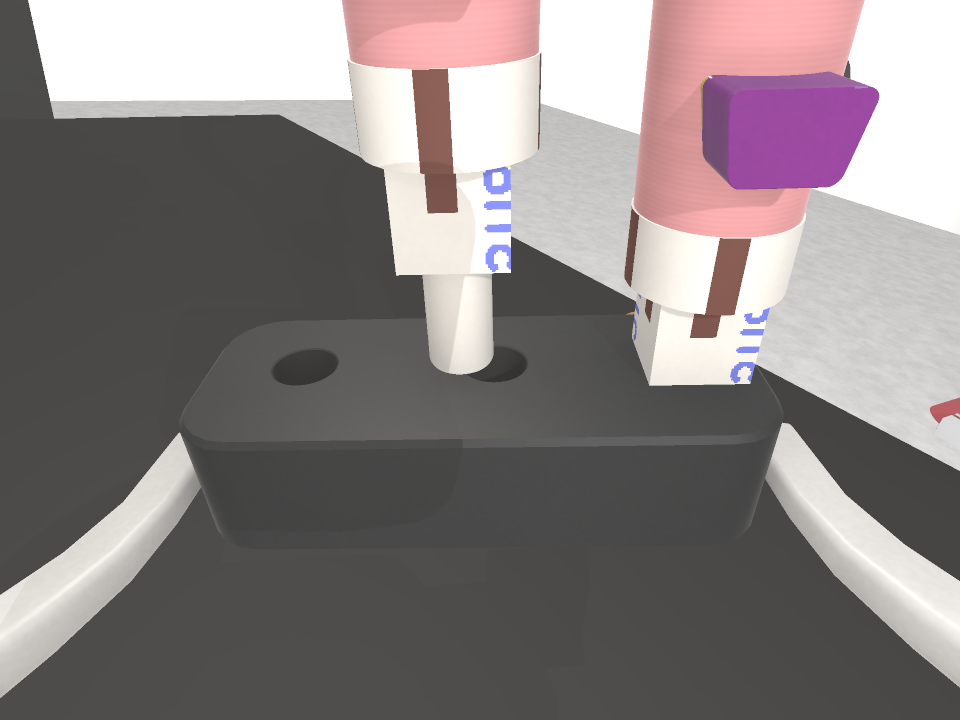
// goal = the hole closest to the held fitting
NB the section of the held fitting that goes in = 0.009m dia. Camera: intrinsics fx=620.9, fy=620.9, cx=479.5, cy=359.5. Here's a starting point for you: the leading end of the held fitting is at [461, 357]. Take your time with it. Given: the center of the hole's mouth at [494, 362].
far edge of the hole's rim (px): [493, 345]
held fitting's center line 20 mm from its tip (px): [454, 221]
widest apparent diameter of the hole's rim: 64 px
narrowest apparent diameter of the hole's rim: 36 px
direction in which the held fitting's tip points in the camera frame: [0.03, 0.83, 0.55]

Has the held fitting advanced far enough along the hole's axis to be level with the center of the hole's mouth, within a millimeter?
no
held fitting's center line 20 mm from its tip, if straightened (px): [454, 221]
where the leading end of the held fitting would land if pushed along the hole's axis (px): [462, 372]

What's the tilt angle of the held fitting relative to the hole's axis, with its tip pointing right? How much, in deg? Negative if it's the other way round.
0

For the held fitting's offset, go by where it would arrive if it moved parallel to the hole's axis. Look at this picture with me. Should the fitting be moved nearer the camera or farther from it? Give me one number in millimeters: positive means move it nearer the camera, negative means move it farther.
-2.1 mm
